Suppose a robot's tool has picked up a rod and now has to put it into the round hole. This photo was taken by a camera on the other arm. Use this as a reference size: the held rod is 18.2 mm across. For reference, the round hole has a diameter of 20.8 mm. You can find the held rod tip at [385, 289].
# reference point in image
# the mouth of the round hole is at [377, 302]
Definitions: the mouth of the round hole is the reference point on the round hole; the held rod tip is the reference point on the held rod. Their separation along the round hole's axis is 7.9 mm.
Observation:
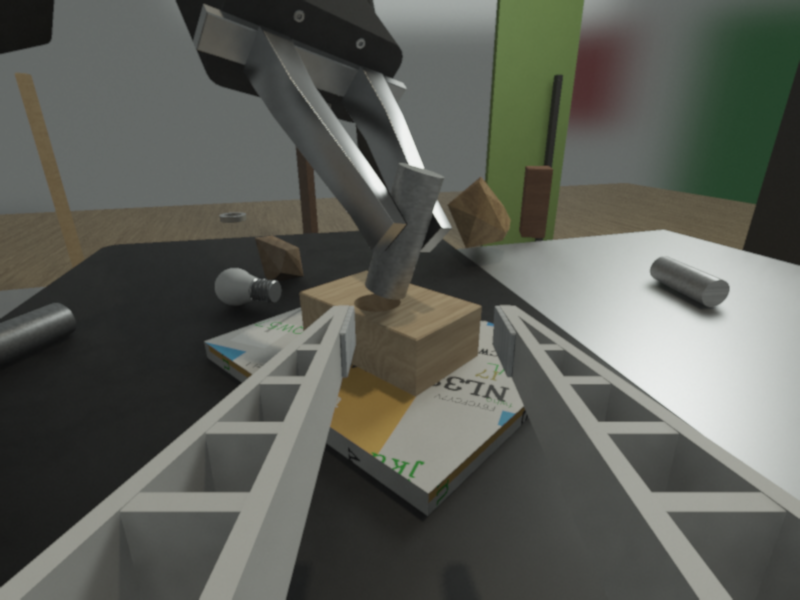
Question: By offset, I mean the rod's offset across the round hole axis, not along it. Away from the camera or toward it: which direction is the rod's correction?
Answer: Away from the camera.
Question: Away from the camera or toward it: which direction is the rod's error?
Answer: Toward the camera.
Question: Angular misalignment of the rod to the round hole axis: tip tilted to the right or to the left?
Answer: left
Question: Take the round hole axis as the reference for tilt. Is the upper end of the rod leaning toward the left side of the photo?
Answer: No
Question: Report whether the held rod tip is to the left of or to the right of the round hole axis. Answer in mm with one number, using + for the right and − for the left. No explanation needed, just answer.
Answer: 3.6
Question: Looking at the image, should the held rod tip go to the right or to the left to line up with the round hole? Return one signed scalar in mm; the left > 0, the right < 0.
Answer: 3.6
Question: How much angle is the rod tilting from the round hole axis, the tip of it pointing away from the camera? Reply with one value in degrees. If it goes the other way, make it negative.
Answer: 1
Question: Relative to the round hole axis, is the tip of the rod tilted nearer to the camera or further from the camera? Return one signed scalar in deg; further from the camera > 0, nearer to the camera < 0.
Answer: 1
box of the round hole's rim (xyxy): [353, 293, 400, 311]
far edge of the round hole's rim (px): [377, 293]
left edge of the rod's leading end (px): [364, 284]
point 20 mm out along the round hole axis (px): [376, 258]
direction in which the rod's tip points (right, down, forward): [-0.29, 0.88, 0.37]
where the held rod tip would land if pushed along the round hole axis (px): [385, 306]
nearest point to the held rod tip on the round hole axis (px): [376, 285]
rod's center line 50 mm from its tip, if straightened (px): [383, 167]
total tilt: 17 deg
